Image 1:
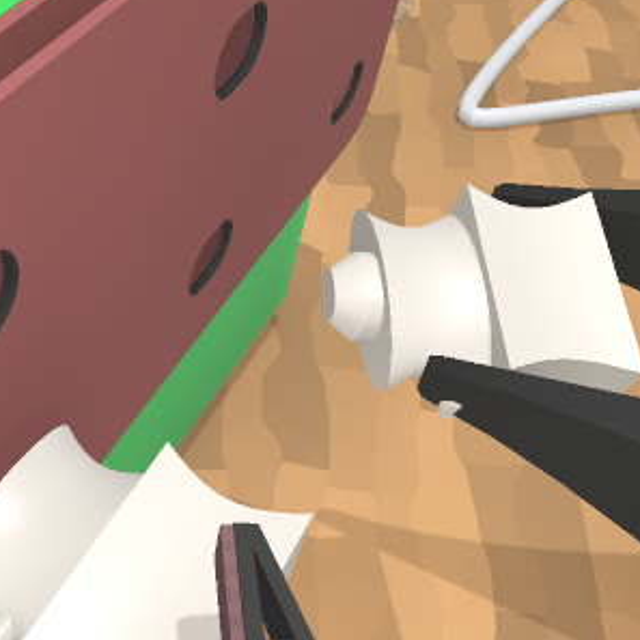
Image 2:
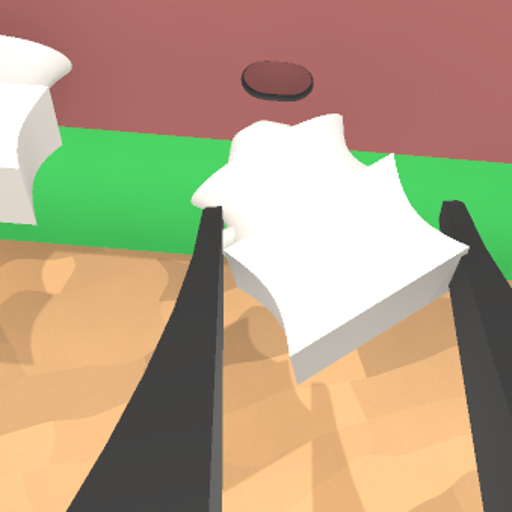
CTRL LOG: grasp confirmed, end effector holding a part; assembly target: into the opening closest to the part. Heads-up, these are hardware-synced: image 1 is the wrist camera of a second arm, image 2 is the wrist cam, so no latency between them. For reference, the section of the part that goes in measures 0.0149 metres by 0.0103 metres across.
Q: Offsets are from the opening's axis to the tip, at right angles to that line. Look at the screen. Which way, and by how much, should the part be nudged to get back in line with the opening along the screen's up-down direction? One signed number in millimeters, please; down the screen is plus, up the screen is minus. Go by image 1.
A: +1.8 mm

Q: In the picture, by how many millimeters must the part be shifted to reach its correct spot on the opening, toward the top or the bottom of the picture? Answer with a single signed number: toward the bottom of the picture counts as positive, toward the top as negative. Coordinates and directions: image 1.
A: +1.8 mm

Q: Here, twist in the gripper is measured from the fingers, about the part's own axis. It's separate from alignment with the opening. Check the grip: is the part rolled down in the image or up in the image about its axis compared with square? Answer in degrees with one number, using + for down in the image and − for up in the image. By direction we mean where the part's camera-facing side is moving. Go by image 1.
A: 6

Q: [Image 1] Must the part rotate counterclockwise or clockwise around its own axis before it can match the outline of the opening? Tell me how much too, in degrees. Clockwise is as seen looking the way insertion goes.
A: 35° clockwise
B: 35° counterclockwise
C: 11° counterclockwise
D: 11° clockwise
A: D

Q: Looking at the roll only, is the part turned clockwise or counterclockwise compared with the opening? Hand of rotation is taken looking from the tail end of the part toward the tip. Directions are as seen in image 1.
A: Counterclockwise

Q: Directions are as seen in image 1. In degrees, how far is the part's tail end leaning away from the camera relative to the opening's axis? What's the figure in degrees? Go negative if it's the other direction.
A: 29

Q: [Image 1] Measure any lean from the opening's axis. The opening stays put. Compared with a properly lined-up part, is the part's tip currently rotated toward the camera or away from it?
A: The tip is rotated 29° toward the camera.

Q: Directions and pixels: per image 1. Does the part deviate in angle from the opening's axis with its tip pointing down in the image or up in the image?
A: Down

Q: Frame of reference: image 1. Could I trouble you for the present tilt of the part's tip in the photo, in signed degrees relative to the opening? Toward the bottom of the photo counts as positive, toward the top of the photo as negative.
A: +19°

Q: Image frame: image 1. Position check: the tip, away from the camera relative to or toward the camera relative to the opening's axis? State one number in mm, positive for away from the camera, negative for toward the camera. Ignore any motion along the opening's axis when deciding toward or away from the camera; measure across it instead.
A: -7.5

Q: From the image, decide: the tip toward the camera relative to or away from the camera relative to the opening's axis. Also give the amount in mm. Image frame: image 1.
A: Toward, 7.5 mm

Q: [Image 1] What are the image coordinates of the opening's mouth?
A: (211, 257)

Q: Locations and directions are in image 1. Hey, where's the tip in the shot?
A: (327, 295)

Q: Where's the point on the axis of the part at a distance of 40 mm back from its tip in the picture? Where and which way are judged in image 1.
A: (561, 305)

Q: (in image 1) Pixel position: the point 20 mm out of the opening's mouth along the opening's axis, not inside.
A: (315, 301)

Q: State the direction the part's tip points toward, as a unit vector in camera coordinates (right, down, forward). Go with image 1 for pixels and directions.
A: [-0.99, -0.03, -0.12]

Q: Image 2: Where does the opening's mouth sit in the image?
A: (277, 81)

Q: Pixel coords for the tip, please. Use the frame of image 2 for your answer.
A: (250, 134)

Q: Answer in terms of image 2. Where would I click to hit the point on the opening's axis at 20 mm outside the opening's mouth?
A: (271, 148)

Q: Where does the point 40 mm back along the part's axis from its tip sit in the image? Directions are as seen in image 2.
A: (365, 297)

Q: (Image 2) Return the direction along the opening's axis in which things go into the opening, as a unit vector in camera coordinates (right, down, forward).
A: [0.06, -0.78, 0.62]

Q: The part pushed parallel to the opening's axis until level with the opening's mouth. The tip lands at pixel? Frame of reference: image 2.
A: (259, 57)

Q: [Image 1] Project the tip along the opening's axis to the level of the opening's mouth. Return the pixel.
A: (203, 242)

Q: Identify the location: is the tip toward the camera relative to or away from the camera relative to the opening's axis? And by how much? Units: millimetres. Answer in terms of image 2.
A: Toward, 6.3 mm

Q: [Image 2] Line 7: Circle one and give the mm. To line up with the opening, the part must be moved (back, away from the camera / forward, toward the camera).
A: Back, away from the camera, 6.3 mm
